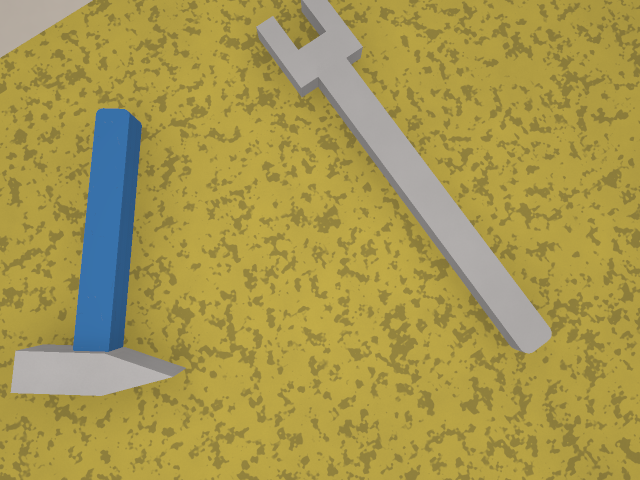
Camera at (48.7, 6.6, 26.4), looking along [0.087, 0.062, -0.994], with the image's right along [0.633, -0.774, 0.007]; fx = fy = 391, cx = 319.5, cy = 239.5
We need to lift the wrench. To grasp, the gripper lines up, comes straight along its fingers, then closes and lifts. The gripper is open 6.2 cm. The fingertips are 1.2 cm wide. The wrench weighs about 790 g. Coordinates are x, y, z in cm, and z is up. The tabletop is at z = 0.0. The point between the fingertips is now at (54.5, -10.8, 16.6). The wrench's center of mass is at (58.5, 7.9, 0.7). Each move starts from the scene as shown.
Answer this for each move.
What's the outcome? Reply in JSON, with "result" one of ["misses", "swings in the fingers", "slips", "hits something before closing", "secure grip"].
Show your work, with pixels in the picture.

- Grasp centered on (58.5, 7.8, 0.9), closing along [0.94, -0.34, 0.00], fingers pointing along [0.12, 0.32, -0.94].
Open fingertips: (356, 179) and (435, 133)
Their height above the table: 0.9 cm
Way in: clear.
The fingers overlap it by 0.7 cm from their tips.
Width at the pads: 2.3 cm
Once gripped, the pads press on it about 5° from head-on.
Weight: about 790 g
Center of mass: (394, 156)
The pads can hold that.
Answer: {"result": "secure grip"}

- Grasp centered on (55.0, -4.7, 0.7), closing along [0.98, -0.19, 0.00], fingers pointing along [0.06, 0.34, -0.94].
Open fingertips: (479, 348) and (549, 286)
Their height above the table: 0.7 cm
Way in: clear.
The fingers overlap it by 0.9 cm from their tips.
Width at the pads: 2.4 cm
Once gripped, the pads press on it about 5° from head-on.
Weight: about 790 g
Center of mass: (394, 156)
That's more twist than the pads can resist.
Answer: {"result": "swings in the fingers"}
